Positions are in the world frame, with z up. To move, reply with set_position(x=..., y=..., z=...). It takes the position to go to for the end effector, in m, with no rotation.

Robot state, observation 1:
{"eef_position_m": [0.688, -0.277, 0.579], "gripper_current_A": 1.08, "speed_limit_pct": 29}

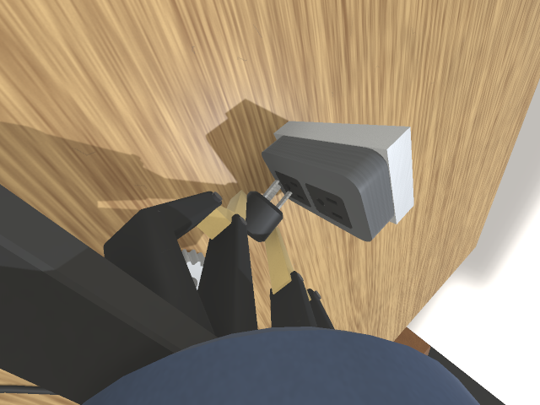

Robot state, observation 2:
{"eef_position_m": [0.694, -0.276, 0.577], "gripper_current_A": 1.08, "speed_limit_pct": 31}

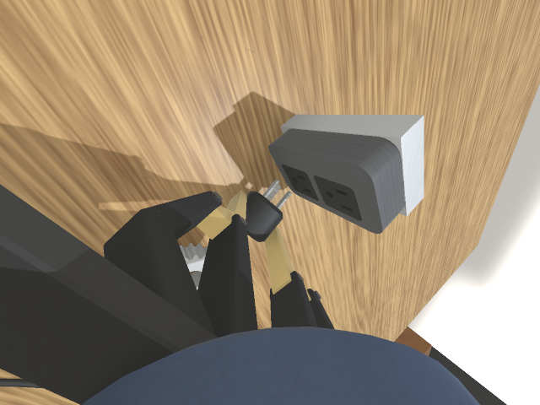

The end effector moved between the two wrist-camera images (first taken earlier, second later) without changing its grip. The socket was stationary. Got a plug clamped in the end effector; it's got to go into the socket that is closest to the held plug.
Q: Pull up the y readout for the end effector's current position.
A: -0.276
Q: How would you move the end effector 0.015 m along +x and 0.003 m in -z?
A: set_position(x=0.709, y=-0.276, z=0.574)
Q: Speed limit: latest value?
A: 31%
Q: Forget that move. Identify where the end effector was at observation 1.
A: [0.688, -0.277, 0.579]
